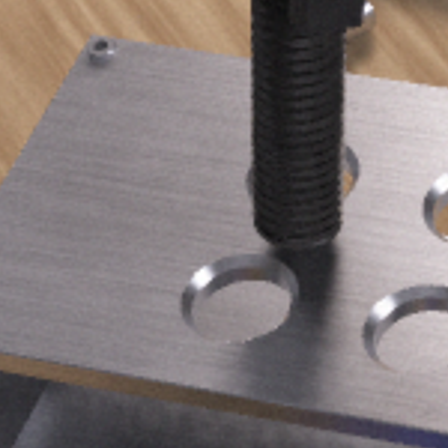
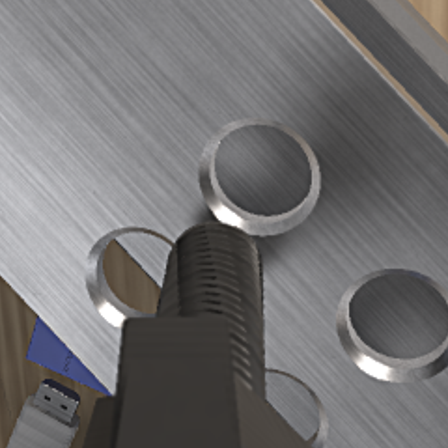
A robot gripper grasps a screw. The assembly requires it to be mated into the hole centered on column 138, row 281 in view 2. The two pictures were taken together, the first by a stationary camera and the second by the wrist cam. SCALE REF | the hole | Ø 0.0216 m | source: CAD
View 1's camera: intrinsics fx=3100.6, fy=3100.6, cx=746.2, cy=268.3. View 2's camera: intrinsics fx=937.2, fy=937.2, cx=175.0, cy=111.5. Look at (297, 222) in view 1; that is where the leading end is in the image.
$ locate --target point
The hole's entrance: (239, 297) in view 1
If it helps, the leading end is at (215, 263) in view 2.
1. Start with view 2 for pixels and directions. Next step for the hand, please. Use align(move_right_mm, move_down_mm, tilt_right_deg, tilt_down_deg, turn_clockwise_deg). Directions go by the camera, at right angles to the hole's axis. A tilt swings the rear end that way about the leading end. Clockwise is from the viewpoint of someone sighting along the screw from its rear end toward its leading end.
align(-18.5, 8.7, -11, 0, 0)
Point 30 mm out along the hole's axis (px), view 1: (211, 201)
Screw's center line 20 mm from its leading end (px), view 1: (298, 152)
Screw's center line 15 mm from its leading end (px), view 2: (212, 294)
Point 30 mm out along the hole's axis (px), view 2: (90, 346)
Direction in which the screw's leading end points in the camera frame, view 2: [0.08, -0.25, 0.97]
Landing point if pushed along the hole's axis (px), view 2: (220, 253)
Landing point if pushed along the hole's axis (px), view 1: (302, 238)
